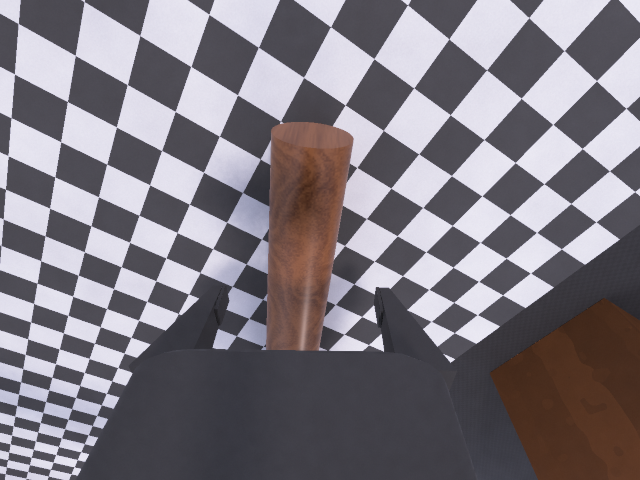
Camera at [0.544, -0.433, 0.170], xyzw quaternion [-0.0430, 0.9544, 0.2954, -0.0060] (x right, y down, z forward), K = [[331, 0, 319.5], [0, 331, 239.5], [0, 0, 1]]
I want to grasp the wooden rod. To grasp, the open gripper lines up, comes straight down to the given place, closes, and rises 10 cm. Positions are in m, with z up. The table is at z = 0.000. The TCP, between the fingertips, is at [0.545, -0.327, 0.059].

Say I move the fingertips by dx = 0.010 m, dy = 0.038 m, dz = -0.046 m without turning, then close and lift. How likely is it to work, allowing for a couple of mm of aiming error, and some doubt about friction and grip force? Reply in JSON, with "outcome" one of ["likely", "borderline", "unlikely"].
{"outcome": "likely"}

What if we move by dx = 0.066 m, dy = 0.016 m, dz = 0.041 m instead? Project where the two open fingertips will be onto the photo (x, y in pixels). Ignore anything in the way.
[28, 387] and [206, 390]

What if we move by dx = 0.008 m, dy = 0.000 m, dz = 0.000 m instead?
[210, 291] and [357, 293]

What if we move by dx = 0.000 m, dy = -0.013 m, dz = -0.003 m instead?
[227, 265] and [379, 267]

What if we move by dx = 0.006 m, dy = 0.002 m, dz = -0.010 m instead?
[220, 281] and [358, 283]

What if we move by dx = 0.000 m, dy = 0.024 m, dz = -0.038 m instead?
[246, 277] and [359, 279]

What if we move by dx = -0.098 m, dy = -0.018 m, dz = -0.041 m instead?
[426, 229] and [551, 230]

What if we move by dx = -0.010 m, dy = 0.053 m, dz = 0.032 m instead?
[240, 425] and [384, 427]

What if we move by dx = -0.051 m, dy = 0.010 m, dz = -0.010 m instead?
[336, 300] and [469, 302]
